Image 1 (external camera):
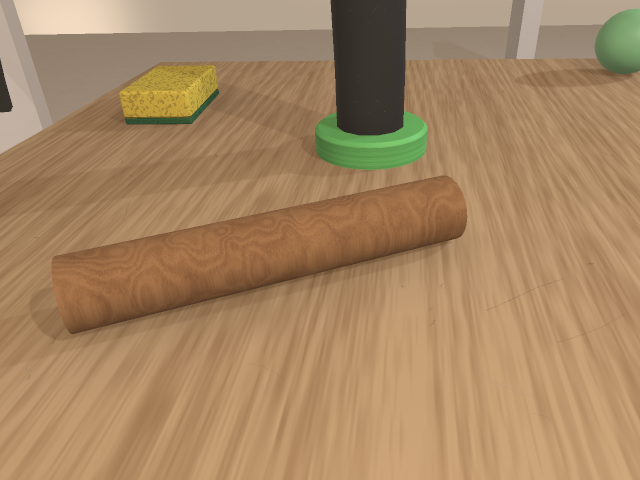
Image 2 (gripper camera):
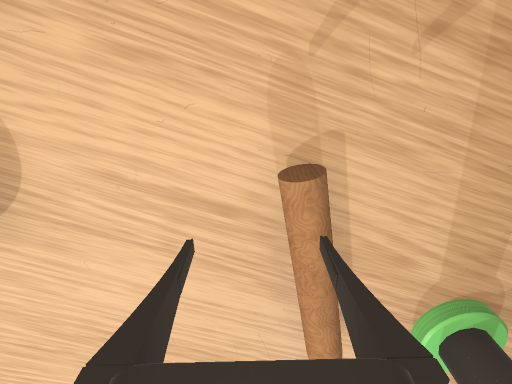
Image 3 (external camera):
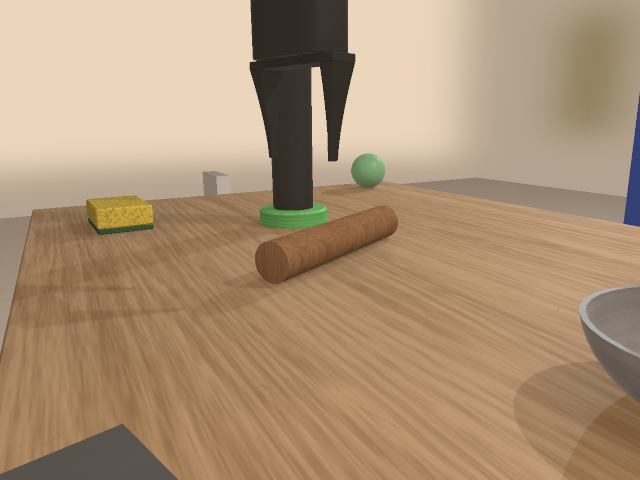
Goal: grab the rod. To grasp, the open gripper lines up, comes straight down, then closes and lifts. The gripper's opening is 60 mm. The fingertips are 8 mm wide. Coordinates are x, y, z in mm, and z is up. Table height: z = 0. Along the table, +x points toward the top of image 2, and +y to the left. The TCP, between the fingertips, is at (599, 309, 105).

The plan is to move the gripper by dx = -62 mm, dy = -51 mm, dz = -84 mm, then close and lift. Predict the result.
It's held firmly, and lifts cleanly.

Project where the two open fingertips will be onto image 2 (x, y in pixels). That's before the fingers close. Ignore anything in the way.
(279, 248) and (350, 246)

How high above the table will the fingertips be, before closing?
21 mm
